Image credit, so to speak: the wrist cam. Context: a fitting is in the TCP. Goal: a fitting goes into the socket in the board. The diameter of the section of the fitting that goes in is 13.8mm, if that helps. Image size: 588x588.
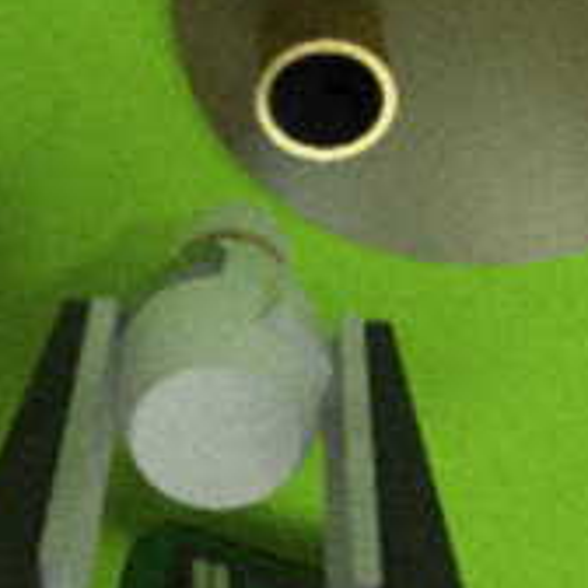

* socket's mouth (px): (325, 101)
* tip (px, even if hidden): (234, 240)
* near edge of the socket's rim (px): (327, 54)
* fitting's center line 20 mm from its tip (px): (225, 331)
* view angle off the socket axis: 32°
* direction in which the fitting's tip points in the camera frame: [0.03, -0.32, 0.95]
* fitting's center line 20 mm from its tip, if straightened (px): (226, 362)
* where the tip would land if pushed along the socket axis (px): (239, 166)
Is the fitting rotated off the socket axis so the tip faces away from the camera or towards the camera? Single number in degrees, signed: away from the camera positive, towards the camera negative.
12
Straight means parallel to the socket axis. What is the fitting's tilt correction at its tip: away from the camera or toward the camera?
The tip needs 12° toward the camera.
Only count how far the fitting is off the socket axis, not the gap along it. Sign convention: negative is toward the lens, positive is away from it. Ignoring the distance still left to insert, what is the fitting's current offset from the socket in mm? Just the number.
10.5
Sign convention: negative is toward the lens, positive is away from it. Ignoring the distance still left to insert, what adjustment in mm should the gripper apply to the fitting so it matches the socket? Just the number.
-10.5
